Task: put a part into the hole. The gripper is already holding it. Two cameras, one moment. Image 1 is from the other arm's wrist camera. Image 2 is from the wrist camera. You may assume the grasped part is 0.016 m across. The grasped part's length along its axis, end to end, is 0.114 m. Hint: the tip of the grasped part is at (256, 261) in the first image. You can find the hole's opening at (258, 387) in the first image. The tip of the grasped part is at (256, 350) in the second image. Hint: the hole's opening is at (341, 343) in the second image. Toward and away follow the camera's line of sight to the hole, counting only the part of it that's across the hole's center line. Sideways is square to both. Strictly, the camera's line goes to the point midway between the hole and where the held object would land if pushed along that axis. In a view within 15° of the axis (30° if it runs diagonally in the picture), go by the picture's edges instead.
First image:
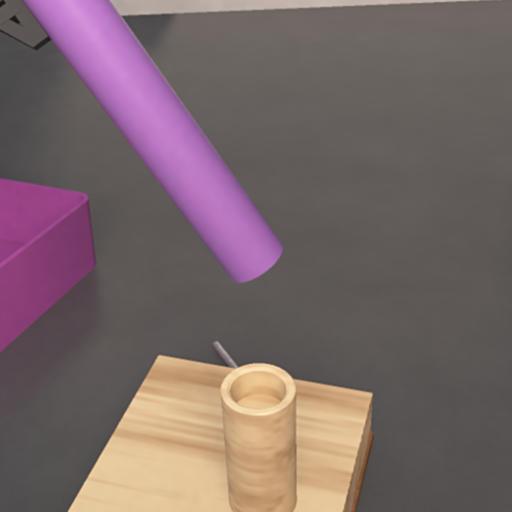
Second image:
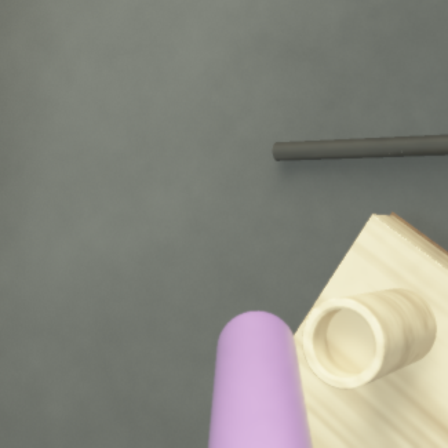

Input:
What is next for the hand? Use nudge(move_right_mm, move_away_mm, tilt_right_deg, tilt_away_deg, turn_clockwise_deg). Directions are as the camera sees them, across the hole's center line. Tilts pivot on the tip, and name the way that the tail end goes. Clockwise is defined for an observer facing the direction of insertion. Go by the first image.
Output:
nudge(-1.0, 3.7, 30, -5, 0)
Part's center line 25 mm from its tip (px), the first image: (202, 187)
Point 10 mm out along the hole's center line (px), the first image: (257, 361)
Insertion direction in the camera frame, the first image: [0.06, 0.84, 0.54]
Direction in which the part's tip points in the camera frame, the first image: [0.55, 0.74, 0.38]
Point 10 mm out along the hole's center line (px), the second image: (326, 348)
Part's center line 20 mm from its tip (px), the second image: (258, 391)
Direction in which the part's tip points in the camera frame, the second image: [0.00, -0.05, 1.00]
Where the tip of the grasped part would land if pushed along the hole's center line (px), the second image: (342, 327)
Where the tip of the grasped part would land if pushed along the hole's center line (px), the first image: (261, 396)
